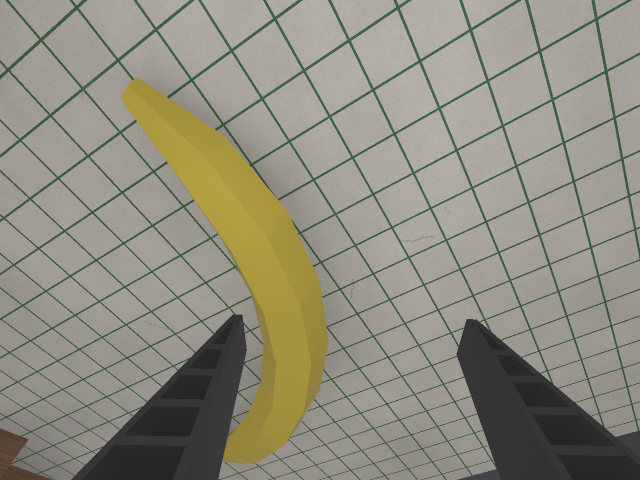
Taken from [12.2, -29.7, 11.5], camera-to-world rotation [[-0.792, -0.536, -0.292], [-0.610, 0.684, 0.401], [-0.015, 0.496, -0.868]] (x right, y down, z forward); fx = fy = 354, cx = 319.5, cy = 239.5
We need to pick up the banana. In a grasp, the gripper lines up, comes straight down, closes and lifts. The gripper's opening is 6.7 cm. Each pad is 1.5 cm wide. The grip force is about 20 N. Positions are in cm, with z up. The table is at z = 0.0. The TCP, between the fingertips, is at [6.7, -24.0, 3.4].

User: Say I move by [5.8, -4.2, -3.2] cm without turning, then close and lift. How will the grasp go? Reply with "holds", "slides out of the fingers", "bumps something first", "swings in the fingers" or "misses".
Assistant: bumps something first
